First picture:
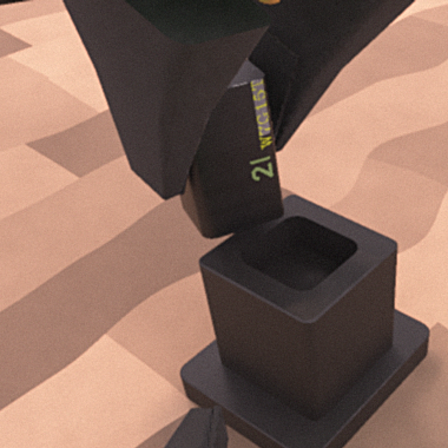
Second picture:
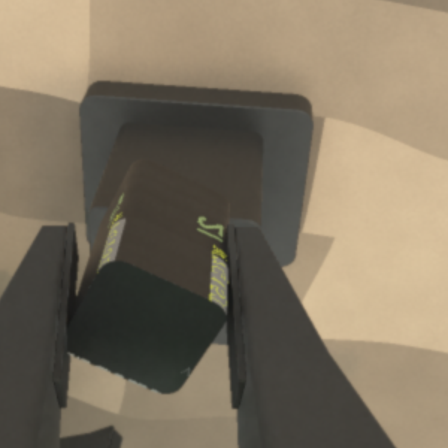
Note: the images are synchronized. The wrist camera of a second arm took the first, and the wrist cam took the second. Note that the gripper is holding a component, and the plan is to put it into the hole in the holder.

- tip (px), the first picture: (232, 208)
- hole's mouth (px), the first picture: (299, 251)
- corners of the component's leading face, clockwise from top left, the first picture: (178, 202), (256, 179), (288, 215), (206, 242)
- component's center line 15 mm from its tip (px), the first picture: (219, 144)
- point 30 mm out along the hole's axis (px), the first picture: (288, 121)
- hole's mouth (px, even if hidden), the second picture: (171, 281)
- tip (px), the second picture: (163, 218)
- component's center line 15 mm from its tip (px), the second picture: (153, 268)
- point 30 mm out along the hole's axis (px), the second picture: (148, 410)
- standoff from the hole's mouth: 3.9 mm
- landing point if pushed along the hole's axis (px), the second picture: (166, 205)
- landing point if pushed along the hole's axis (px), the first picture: (235, 223)
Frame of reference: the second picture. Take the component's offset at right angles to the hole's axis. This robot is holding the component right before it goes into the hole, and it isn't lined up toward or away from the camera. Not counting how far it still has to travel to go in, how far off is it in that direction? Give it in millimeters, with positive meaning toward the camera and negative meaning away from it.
+17.3 mm
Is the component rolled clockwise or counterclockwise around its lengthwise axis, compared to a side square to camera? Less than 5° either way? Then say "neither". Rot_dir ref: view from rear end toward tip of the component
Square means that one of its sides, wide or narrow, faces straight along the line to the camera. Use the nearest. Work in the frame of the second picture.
clockwise
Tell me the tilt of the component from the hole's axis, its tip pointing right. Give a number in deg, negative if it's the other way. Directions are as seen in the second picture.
-1
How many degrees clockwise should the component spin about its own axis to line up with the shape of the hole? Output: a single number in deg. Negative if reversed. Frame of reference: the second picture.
-24
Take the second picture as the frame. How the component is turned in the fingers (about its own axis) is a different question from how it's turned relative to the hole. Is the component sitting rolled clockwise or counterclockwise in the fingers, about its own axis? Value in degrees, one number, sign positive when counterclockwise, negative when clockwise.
-24
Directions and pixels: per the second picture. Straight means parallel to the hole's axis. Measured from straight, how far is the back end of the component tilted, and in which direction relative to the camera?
5°, toward the camera
